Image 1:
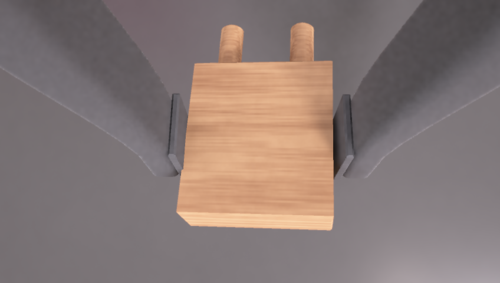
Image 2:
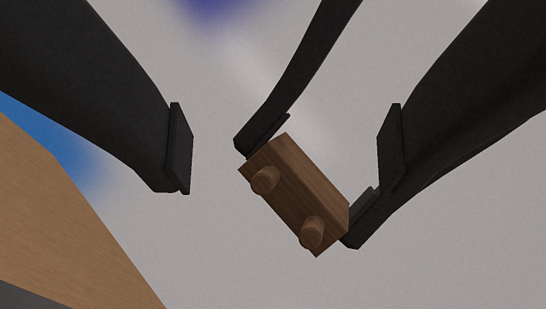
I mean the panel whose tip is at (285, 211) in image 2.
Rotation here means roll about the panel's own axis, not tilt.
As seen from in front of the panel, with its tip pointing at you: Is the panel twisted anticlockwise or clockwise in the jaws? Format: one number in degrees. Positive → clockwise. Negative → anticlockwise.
6
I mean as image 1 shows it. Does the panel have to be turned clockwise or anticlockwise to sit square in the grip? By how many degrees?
6 degrees clockwise
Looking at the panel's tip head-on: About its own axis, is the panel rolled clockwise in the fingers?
yes
